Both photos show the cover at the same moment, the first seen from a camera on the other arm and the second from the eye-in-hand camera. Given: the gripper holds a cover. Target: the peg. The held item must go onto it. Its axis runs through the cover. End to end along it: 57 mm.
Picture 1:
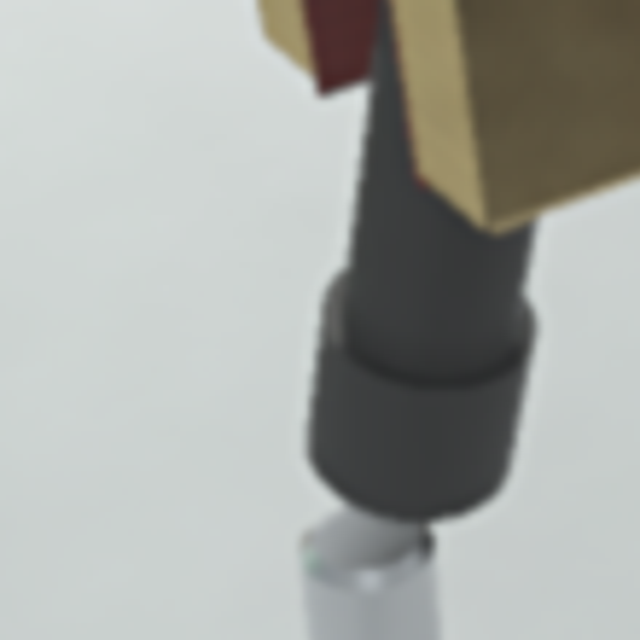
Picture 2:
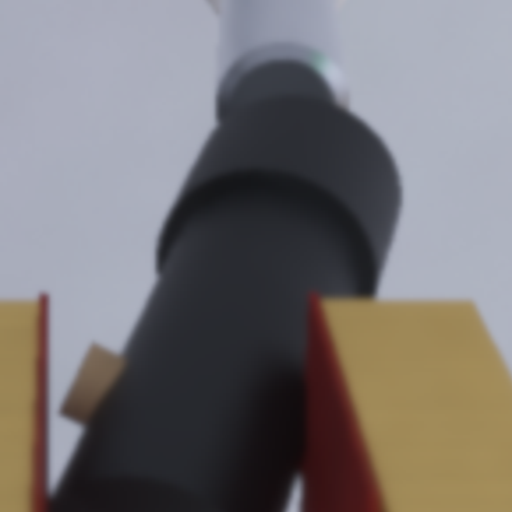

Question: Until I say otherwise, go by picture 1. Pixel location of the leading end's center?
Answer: (408, 450)

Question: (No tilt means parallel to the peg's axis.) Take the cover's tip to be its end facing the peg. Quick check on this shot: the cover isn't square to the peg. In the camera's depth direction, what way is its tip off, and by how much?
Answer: Away from the camera, 7°

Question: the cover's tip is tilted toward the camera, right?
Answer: no

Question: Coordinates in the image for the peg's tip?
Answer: (366, 535)

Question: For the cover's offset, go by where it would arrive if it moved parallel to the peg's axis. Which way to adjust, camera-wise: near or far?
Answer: Near.

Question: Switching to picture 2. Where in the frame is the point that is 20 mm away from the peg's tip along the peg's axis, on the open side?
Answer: (285, 188)

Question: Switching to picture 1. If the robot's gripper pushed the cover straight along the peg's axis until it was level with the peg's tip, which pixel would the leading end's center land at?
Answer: (413, 506)

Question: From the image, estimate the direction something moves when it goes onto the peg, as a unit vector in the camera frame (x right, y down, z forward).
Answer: [0.04, 0.88, 0.47]

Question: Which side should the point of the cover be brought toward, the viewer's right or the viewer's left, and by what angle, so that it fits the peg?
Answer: The viewer's right, 10°

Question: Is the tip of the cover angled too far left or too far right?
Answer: Too far left

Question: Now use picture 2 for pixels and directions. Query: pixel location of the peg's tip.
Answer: (282, 111)

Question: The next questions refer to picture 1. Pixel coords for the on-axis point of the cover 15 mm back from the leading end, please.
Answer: (429, 317)

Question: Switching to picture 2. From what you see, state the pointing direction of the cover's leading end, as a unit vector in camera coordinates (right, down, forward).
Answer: [0.26, -0.51, 0.82]

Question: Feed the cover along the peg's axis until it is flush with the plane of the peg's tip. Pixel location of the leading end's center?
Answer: (296, 167)

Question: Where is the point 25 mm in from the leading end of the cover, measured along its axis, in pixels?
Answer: (241, 330)

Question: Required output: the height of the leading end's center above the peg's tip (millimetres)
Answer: 6.0

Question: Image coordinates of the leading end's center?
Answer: (297, 190)

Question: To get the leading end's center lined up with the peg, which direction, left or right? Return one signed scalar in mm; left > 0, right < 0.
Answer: 1.0

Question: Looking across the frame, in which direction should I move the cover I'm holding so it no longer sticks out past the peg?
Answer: To the left.
